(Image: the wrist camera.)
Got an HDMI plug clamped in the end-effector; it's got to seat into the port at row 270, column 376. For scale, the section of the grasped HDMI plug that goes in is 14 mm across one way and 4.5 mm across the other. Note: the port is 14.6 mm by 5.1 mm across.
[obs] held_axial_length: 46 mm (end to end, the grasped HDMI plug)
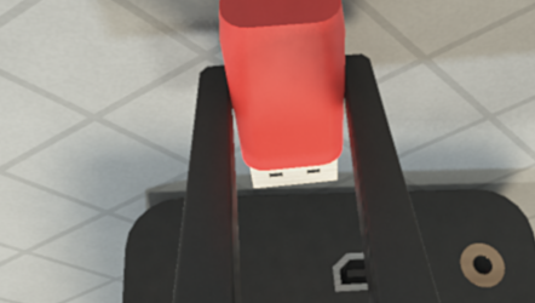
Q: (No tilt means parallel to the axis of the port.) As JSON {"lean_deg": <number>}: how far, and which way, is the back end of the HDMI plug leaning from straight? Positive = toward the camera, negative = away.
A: {"lean_deg": 4.6}

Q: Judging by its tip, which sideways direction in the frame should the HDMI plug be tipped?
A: Left

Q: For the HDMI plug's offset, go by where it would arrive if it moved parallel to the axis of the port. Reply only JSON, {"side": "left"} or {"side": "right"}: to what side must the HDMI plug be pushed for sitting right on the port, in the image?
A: {"side": "right"}

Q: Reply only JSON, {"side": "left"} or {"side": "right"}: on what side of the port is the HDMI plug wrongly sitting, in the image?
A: {"side": "left"}
